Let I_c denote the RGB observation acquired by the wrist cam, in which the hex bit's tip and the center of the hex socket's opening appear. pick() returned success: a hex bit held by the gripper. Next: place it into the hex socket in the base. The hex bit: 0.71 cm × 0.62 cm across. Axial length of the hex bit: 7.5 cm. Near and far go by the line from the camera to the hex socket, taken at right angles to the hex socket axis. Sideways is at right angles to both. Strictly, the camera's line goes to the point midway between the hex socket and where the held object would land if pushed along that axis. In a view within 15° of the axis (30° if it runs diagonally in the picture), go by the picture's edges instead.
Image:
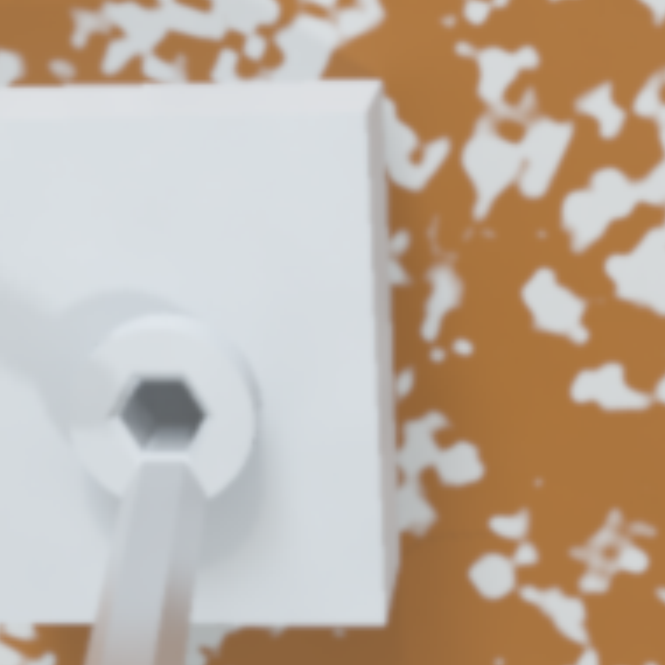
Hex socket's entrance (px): [160, 419]
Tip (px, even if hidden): [164, 491]
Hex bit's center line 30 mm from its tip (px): [137, 652]
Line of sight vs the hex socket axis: 21°
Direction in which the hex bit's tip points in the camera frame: [0.00, -0.28, 0.96]
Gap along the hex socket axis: 10.1 mm
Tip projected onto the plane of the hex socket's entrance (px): [185, 452]
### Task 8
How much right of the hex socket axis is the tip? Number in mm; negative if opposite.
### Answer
3.3
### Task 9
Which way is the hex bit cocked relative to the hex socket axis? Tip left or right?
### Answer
Left
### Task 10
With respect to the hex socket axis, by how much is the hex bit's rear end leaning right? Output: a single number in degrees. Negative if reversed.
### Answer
7
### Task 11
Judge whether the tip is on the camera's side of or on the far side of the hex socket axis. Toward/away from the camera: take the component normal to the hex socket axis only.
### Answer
Far side
